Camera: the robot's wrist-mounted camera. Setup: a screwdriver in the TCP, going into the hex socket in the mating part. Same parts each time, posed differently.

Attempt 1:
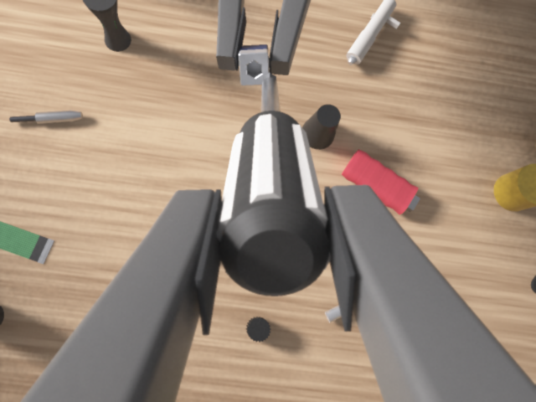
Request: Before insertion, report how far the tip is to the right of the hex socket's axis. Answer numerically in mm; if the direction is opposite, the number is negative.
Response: +7

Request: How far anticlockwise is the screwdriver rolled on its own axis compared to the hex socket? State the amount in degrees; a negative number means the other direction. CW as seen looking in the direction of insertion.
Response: -1.1

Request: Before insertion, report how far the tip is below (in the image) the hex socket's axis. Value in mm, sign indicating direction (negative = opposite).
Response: +4
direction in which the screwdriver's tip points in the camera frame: [0.00, -0.45, 0.89]

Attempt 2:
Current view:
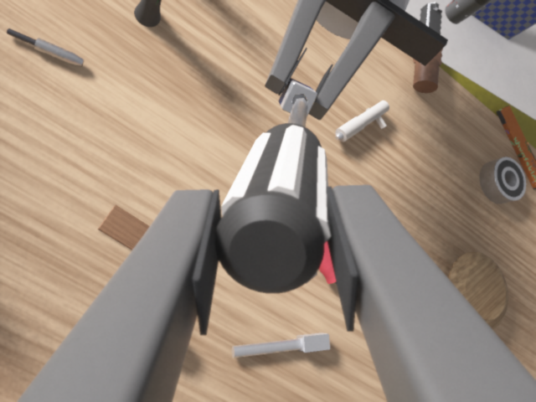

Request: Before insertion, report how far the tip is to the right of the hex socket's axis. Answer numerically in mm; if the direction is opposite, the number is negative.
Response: -1

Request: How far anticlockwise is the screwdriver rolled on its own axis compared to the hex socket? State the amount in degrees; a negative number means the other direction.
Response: +2.9

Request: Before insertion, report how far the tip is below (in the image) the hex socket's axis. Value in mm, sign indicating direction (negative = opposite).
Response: -1
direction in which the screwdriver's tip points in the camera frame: [0.11, -0.37, 0.92]

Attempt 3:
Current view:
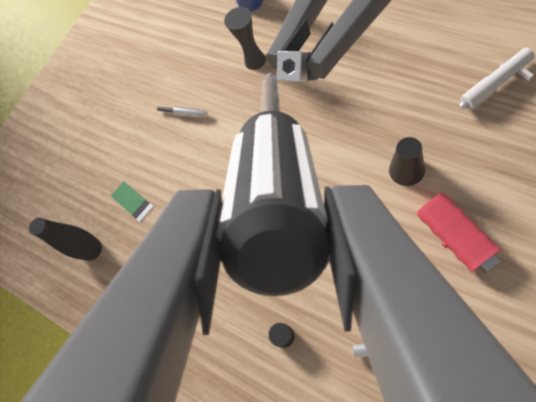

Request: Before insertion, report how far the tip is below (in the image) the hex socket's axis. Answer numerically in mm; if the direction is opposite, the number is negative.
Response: +5

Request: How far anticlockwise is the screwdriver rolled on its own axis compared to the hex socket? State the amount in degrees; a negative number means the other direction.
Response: +1.6

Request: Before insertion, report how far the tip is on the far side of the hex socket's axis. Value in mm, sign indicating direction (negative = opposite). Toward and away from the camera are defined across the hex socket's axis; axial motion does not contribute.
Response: -4
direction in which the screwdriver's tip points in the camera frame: [0.00, -0.45, 0.89]

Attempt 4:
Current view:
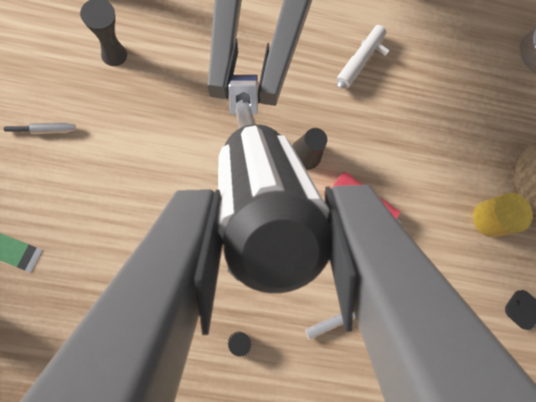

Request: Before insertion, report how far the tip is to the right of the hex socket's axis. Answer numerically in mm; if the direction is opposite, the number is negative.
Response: 0

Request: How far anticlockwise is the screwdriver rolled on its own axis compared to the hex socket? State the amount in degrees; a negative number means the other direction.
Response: +1.5

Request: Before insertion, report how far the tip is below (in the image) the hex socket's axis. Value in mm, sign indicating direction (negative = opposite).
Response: +1
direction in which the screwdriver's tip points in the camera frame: [-0.10, -0.37, 0.93]

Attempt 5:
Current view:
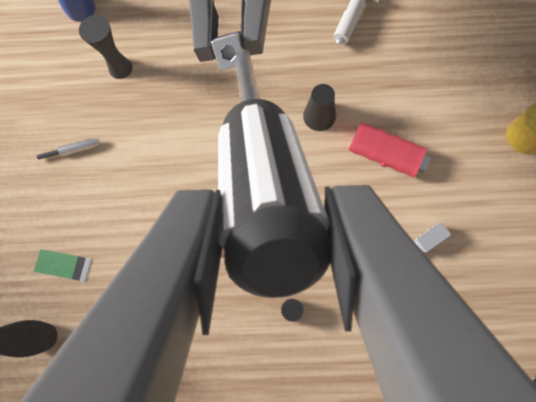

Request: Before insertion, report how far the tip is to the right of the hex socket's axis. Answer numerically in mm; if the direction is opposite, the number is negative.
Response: +8

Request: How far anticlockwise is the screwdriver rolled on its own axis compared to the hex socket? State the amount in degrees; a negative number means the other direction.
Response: -12.8

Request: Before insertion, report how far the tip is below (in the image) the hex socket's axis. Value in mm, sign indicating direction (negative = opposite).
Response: -1
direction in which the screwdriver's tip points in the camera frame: [-0.09, -0.53, 0.85]

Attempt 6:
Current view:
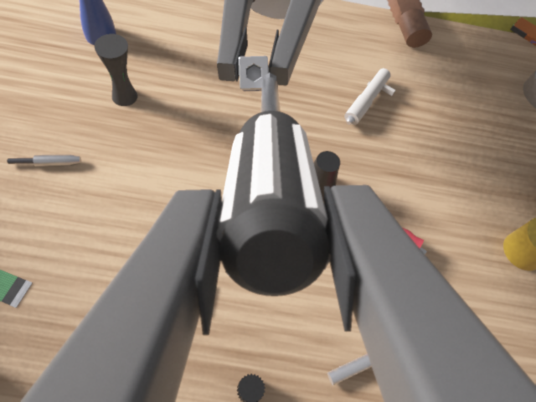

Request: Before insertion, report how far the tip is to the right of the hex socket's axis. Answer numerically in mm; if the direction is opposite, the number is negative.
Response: +7

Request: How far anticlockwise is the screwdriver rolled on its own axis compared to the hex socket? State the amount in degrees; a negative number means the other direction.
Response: 0.0

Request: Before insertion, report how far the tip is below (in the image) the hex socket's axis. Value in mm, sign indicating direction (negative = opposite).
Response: +3
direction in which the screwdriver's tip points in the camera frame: [0.00, -0.45, 0.89]

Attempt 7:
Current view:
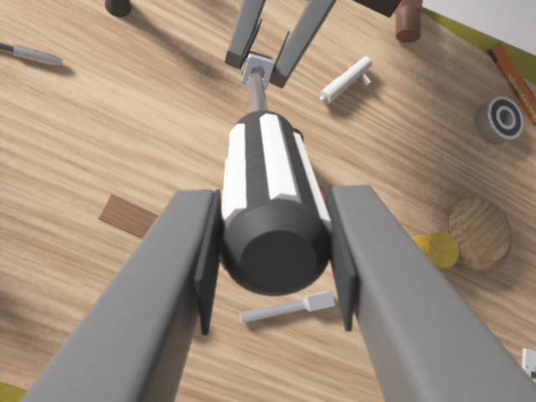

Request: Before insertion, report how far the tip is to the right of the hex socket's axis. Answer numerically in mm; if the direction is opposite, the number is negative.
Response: -2

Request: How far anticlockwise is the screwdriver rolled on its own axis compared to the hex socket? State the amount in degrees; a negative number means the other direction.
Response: -1.3

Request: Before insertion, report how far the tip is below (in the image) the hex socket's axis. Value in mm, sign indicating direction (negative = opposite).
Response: -1
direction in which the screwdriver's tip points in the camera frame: [-0.05, -0.45, 0.89]

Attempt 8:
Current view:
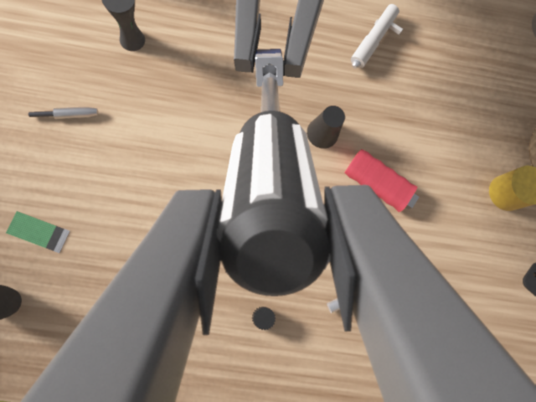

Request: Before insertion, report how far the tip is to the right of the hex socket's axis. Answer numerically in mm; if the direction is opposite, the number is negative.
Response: 0

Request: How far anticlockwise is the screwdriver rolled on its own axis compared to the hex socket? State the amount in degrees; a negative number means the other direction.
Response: 0.0

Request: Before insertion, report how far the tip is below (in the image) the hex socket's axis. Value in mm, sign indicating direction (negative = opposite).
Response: 0
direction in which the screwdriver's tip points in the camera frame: [0.00, -0.45, 0.89]
